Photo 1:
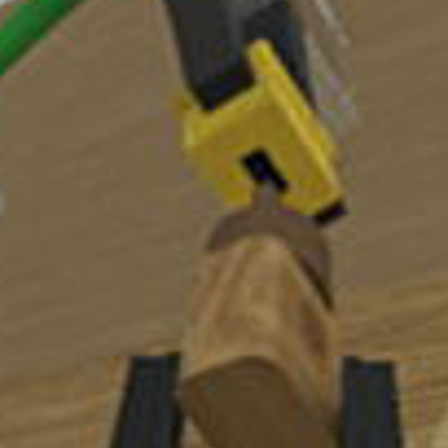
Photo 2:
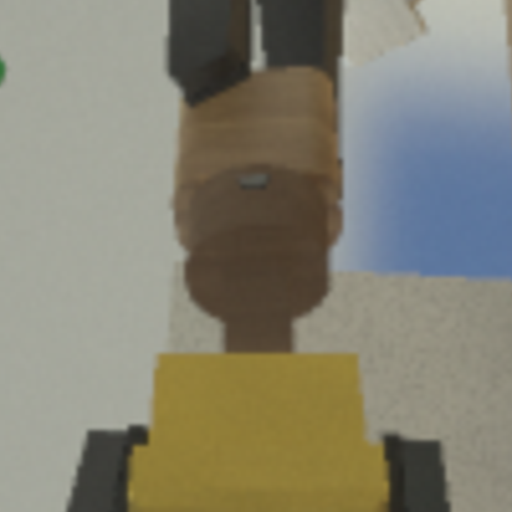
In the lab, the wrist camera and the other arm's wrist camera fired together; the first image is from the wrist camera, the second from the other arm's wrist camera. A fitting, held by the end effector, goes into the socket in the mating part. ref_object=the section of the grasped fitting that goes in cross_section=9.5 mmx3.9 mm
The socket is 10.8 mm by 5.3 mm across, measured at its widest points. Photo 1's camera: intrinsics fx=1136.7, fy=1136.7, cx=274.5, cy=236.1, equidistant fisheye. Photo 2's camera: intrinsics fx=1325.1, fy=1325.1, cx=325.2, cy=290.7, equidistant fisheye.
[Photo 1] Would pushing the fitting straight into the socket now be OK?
No. Tilt the fitting's rear end 9° to the right and 3° toward the viewer, pivoting on its tip. Roll it 4° anticlockwise, as seen from its rear end. Then guide it straight in.
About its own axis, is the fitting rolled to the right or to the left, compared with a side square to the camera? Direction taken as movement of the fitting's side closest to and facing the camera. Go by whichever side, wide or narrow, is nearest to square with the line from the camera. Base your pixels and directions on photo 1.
left
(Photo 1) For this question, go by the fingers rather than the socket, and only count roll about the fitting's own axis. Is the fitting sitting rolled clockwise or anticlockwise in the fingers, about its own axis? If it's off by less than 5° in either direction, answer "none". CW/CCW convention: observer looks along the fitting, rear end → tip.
anticlockwise
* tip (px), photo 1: (272, 202)
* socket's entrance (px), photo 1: (265, 174)
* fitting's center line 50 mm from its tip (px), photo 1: (262, 393)
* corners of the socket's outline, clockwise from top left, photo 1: (237, 159), (261, 145), (292, 188), (268, 202)
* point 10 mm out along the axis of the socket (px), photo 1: (270, 199)
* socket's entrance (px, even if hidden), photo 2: (257, 413)
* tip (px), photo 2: (258, 361)
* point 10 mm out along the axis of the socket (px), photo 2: (256, 365)
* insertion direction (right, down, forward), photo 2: [0.05, 0.56, -0.83]
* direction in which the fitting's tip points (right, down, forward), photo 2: [0.04, 0.69, -0.72]
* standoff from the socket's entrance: 11.2 mm
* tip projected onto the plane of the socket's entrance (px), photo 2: (258, 414)
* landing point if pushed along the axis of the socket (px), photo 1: (266, 174)
